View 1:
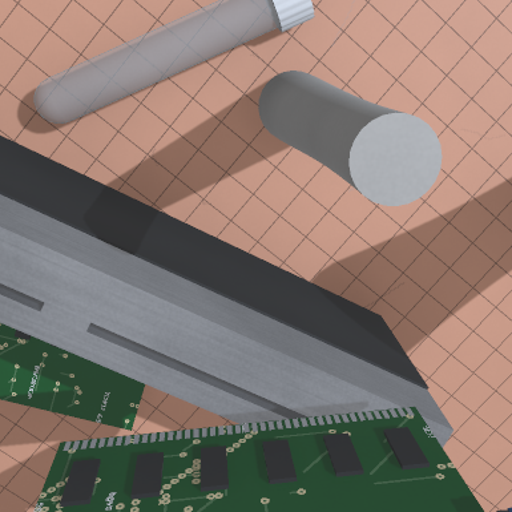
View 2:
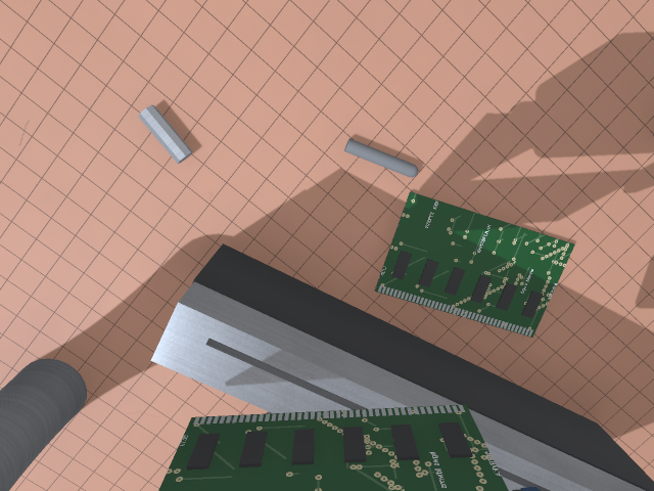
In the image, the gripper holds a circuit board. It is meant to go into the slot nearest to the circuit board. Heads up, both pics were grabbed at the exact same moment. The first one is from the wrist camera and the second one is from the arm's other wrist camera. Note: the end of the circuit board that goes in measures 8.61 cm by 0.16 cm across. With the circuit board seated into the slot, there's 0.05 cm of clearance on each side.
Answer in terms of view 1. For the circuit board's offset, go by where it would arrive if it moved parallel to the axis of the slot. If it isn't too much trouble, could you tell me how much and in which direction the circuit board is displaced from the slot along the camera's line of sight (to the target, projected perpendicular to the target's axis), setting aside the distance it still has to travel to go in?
1.2 mm away from the camera
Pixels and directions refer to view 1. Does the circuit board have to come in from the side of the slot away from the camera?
Yes
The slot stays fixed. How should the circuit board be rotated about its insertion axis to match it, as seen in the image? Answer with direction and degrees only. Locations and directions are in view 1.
clockwise 30 degrees
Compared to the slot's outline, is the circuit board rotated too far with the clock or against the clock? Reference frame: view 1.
against
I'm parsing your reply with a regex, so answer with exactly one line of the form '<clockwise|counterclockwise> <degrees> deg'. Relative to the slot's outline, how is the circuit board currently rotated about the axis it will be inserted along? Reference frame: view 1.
counterclockwise 30 deg
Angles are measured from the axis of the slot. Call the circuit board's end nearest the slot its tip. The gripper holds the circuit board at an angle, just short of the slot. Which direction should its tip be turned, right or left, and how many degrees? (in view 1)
Right, 2 degrees
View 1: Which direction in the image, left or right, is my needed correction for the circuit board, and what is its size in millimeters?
Right, 0.8 mm
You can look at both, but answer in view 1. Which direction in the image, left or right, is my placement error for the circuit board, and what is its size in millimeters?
Left, 0.8 mm
